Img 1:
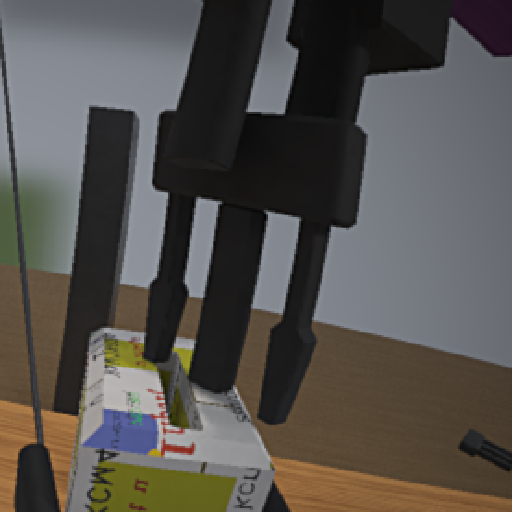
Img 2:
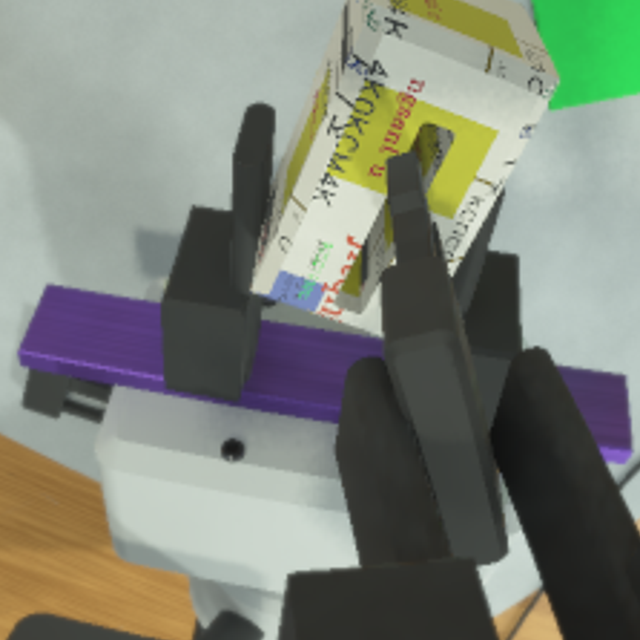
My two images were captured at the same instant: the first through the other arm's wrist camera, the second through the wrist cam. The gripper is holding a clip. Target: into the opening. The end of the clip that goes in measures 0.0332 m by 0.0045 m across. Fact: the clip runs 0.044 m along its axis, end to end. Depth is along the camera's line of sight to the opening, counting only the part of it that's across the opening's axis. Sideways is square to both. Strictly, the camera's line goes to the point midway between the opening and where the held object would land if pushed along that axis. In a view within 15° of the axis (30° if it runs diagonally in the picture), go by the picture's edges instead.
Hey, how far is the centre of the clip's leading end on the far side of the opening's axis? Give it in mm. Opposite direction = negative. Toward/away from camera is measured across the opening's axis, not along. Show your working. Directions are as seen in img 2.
Img 2: leading end at (426, 242), opening at (391, 224)
Img 1: leading end at (209, 386), opening at (174, 383)
Let g be the gap along the axis, d the offset away from img 2's camera, and s the offset to the right in img 2
s ≈ 4.9 mm
In img 2 it looks 2.8 mm out along the axis: 0.55 g + 0.84 d - 0.03 s = 2.8
In img 1 it looks 0.5 mm out along the axis: 0.94 g - 0.28 d + 0.22 s = 0.5
Solving: g = 0.4 mm, d = 3.3 mm
Answer: 3.3
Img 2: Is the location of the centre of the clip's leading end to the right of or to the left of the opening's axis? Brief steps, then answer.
Leading end at (426, 242), opening at (391, 224)
Gap along the axis ≈ 0.4 mm
Pushed straight in, it lands at (426, 241)
Its miss has a component of 33.7 px to the right
Scale that way ≈ 6.9 px/mm
Offset = 33.7 / 6.9 = 4.9 mm
Answer: Right
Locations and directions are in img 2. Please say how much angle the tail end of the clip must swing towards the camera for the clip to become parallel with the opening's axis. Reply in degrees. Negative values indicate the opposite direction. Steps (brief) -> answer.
Leading end at (426, 242)
30 mm back along its center line: (445, 384)
If it were straight, that would be at (437, 388)
The difference has a component of 3.3 px nearer to the camera
At about 6.2 px/mm, that's 3.3 / 6.2 = 0.5 mm
Its tail end leans asin(0.5 / 30) = 1° that way, so its leading end points further from the camera
Answer: -1
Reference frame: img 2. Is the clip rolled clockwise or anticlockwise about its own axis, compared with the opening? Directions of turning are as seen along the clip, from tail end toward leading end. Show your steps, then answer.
Across its leading end, its midline runs from (411, 246) to (441, 239)
Matched to the opening, that would run from (412, 238) to (440, 247)
So it's rolled about 39° anticlockwise
Answer: Anticlockwise
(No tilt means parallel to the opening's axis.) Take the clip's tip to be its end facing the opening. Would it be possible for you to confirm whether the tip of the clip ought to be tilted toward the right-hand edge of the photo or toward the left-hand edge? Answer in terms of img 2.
It ought to be tilted toward the right-hand edge.
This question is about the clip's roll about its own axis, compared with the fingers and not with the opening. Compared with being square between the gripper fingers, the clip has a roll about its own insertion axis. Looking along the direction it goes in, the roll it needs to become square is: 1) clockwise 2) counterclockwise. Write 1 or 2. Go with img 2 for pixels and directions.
1
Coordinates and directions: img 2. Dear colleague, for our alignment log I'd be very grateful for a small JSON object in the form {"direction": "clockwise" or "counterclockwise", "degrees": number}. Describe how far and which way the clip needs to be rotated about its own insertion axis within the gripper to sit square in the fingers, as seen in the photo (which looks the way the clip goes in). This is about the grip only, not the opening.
{"direction": "clockwise", "degrees": 22}
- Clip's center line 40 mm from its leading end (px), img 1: (252, 139)
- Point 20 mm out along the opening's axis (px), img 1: (195, 263)
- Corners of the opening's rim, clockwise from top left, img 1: (152, 348), (177, 351), (204, 431), (169, 426)
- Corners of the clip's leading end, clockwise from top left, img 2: (384, 158), (415, 149), (462, 318), (434, 325)
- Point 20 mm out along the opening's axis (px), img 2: (394, 313)
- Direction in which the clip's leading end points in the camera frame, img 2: [0.17, -0.54, 0.82]
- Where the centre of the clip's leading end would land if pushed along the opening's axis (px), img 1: (208, 389)
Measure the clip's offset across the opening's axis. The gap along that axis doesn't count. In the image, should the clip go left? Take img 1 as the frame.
Yes
